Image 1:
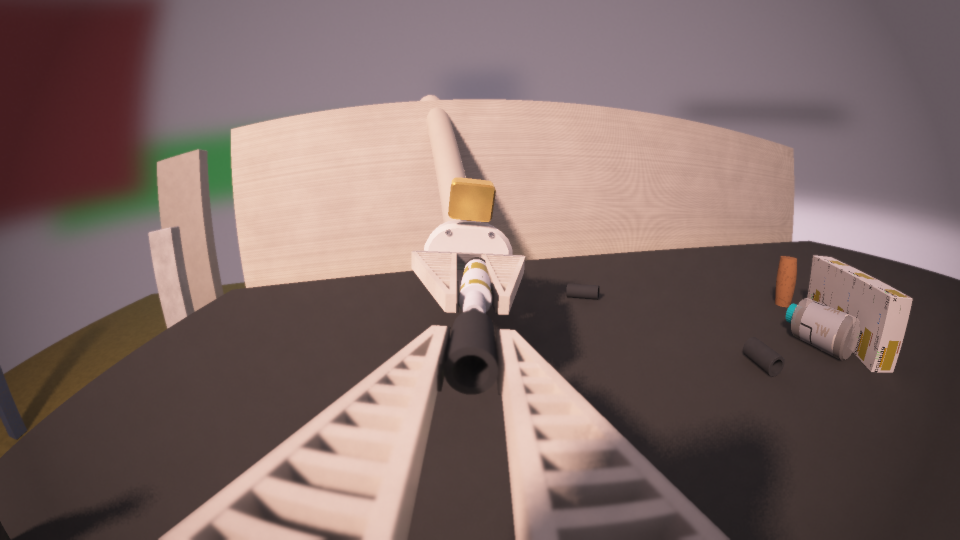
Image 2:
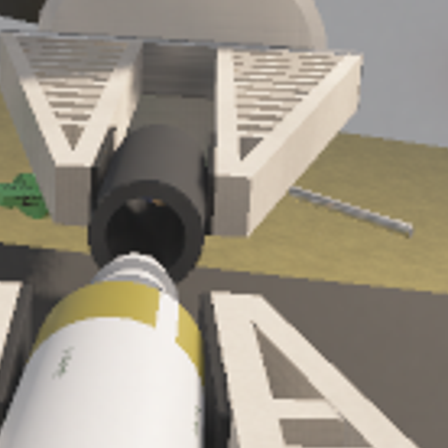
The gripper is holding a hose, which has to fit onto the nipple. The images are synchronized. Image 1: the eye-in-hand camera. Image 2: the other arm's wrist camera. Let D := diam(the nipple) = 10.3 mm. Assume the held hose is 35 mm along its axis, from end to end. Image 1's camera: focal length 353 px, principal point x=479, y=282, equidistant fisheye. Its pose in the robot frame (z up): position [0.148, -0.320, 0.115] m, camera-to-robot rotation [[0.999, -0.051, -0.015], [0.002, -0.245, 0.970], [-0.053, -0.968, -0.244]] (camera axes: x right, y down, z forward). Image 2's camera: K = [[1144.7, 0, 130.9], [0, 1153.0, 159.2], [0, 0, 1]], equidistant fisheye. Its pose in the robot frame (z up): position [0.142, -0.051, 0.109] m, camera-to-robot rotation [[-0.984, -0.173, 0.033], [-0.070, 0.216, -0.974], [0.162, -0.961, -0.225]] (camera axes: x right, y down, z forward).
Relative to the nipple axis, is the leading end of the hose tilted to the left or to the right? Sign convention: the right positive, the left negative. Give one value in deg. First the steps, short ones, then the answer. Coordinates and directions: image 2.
Leading end at x=145, y=237
30 mm back along its center line: x=157, y=179
If it were straight, that would be at x=157, y=179
The difference has a component of 0.0 px to the left
At about 6.35 px/mm, that's 0.0 / 6.35 = 0.0 mm
Its tail end leans asin(0.0 / 30) = 0° that way
Answer: 0
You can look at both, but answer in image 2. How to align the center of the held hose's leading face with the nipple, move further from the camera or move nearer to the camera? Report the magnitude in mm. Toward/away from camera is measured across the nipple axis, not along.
0.0 mm
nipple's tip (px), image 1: x=474, y=313
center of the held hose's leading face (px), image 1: x=473, y=329
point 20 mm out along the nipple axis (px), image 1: x=473, y=330
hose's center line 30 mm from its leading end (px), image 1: x=471, y=364
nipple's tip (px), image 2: x=135, y=286
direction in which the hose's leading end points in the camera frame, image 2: [-0.07, 0.24, -0.97]
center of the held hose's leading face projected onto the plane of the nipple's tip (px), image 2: x=135, y=286
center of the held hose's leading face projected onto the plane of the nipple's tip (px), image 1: x=474, y=313
